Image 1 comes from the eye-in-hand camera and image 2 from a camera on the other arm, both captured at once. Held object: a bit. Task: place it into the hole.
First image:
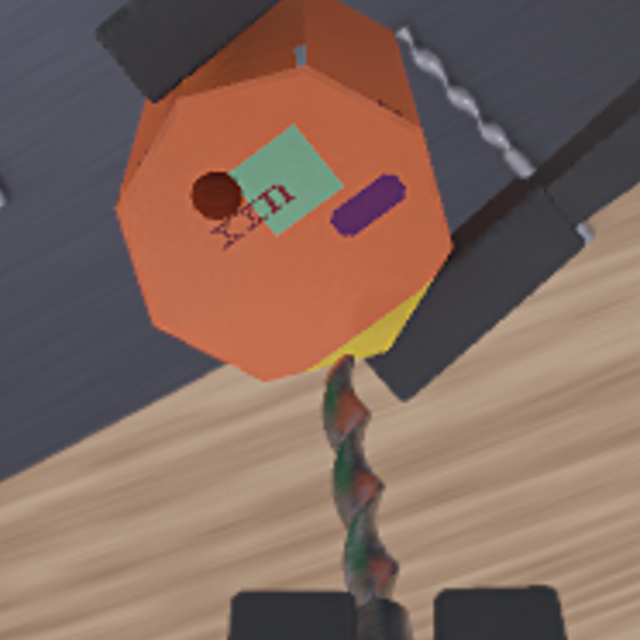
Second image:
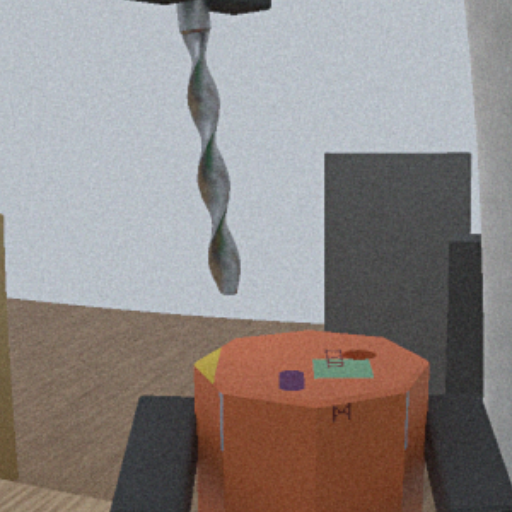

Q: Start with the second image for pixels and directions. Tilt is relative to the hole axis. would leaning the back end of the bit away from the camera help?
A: no

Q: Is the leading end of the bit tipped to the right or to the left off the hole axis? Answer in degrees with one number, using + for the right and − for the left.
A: 7
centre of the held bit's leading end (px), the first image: (340, 372)
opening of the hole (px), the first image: (216, 196)
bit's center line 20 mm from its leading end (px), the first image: (357, 484)
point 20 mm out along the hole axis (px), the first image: (209, 264)
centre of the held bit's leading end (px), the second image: (228, 292)
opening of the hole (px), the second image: (359, 354)
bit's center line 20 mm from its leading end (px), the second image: (211, 163)
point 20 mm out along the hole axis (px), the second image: (360, 228)
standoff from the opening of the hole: 10.1 mm
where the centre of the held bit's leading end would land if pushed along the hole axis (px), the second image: (229, 355)
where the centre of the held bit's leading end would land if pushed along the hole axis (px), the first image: (336, 334)
